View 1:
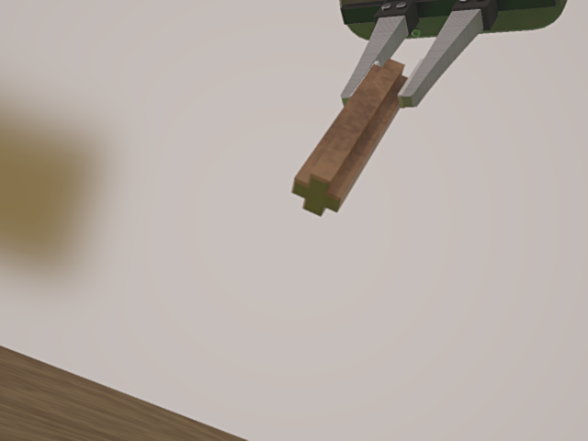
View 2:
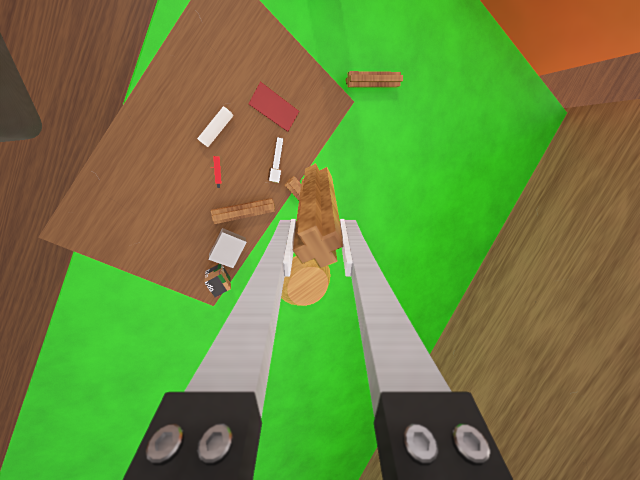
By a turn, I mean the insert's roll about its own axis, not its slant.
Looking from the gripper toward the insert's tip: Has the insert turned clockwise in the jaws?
no
